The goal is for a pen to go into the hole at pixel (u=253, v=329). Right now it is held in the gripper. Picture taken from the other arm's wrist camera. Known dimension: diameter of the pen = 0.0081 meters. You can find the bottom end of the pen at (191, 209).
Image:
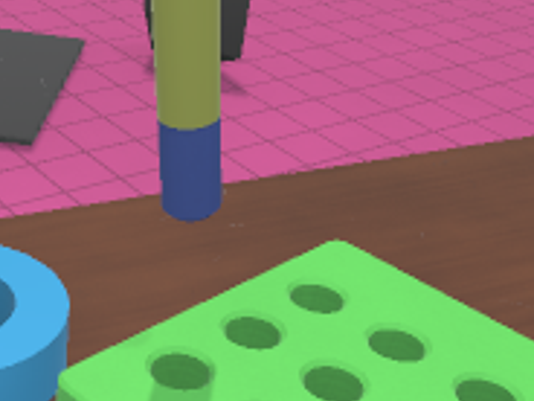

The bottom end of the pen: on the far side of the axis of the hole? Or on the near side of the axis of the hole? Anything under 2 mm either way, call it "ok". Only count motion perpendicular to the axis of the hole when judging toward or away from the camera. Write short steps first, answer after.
Bottom at (191, 209), hole at (253, 329)
Gap along the axis ≈ 21.6 mm
Pushed straight in, it lands at (174, 336)
Its miss has a component of 19.7 px to the near side
Scale that way ≈ 3.8 px/mm
Offset = 19.7 / 3.8 = 5.2 mm
Answer: near side
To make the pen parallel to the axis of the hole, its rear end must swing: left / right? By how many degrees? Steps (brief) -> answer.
Bottom at (191, 209)
20 mm back along its center line: (187, 70)
If it were straight, that would be at (210, 66)
The difference has a component of 21.1 px left
At about 8.08 px/mm, that's 21.1 / 8.08 = 2.6 mm
Its rear end leans asin(2.6 / 20) = 7° that way, so its bottom points right
Answer: right, 7 degrees
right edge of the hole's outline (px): (281, 333)
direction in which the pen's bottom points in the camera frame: [0.07, 0.74, 0.67]
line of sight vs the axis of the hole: 55 degrees
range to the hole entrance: 15.3 cm
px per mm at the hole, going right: 6.6
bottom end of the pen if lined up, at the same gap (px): (277, 203)
